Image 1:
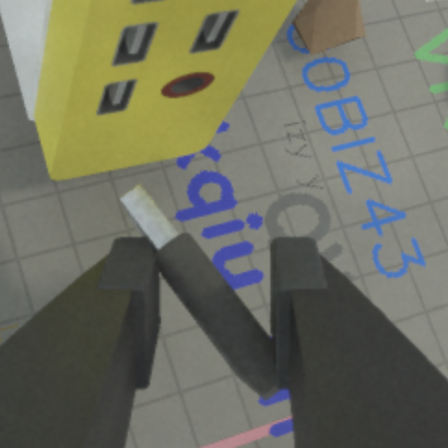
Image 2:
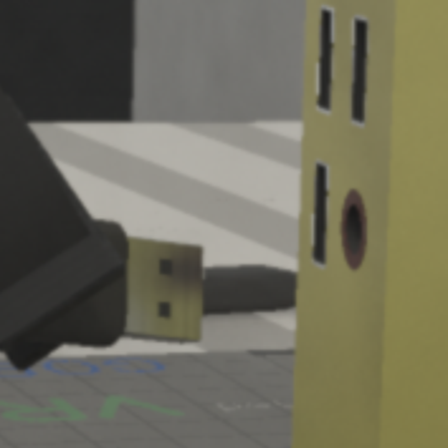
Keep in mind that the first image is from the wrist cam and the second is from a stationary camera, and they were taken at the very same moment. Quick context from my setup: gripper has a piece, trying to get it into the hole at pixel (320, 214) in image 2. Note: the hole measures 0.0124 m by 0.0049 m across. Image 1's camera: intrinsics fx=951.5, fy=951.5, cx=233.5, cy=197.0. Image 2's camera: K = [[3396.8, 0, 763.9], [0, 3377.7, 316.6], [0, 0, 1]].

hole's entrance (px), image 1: (116, 97)
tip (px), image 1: (134, 201)
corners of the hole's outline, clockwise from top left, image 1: (107, 84), (135, 79), (124, 109), (97, 114)
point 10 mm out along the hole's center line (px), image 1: (131, 150)
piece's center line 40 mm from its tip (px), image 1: (271, 381)
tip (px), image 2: (193, 295)
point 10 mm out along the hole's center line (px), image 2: (242, 214)
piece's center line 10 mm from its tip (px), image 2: (124, 286)
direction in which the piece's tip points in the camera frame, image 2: [0.71, 0.09, 0.70]
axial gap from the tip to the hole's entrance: 16.1 mm
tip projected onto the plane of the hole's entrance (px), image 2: (319, 292)
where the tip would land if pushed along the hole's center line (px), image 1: (110, 120)

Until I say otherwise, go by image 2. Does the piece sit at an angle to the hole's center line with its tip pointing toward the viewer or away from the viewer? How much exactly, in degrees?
away, 19.4 degrees

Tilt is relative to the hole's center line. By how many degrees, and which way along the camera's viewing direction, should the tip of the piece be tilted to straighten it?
19.4° toward the camera

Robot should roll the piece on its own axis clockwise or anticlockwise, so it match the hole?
clockwise

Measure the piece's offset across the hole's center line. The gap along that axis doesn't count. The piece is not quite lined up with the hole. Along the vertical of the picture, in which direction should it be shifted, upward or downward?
Upward

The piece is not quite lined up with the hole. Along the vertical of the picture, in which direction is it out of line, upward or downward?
Downward

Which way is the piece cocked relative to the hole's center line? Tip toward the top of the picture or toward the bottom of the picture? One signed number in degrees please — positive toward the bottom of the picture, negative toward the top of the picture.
+6.7

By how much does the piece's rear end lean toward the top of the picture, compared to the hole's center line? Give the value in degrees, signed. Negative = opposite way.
+6.7
